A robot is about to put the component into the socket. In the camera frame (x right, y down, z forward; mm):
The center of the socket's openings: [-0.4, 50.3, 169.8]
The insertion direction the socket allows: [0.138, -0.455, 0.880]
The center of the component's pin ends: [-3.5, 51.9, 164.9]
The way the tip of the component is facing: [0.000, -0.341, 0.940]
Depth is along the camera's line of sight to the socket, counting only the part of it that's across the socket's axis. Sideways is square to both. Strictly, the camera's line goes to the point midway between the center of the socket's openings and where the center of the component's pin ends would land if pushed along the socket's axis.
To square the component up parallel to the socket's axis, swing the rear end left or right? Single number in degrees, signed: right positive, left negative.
-7

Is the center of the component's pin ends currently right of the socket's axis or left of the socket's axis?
left

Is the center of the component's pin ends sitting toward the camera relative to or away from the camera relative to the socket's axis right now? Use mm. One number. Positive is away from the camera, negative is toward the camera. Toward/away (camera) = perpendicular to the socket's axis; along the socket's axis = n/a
-0.5

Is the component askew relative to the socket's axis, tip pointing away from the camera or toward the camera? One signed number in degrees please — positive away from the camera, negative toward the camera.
9
